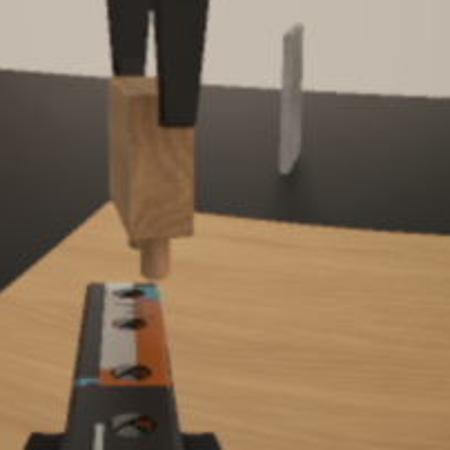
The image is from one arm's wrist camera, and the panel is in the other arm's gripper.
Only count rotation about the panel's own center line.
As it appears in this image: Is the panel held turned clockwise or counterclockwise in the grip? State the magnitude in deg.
4.2° clockwise

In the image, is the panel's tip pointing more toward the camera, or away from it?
away

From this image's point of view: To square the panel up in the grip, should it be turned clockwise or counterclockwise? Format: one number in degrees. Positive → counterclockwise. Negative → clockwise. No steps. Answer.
4.2
